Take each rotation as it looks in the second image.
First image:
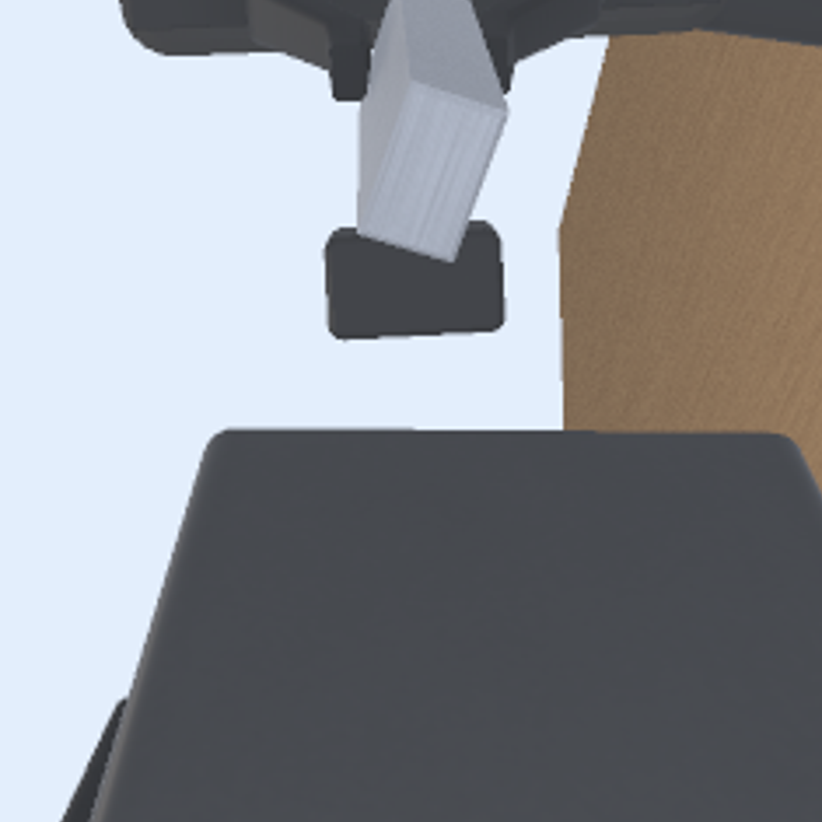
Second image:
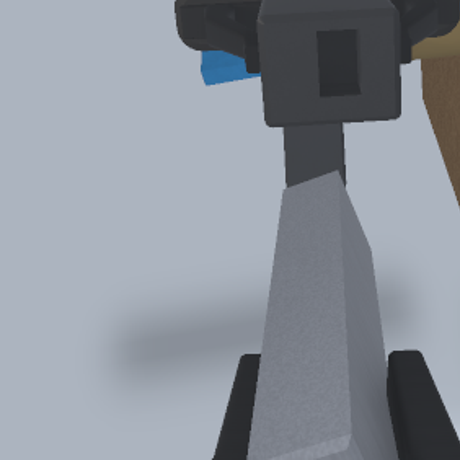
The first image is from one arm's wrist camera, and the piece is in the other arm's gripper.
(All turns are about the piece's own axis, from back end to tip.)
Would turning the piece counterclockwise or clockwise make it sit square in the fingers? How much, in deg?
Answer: clockwise, 22°
